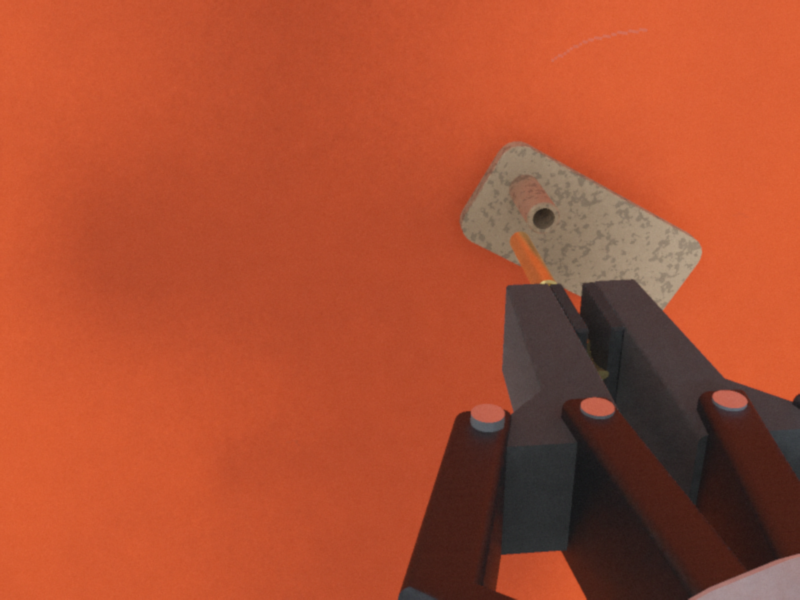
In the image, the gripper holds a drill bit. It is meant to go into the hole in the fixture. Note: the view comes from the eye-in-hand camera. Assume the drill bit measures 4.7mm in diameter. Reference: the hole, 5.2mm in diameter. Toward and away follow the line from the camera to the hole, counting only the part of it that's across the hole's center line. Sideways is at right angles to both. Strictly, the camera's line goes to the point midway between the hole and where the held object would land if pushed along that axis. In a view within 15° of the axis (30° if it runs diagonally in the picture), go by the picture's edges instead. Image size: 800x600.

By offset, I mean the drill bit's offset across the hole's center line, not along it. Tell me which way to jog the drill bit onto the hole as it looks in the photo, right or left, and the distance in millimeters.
Right, 7 millimeters

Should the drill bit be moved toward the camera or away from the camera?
toward the camera

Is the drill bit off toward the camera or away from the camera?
away from the camera

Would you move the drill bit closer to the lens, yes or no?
Yes
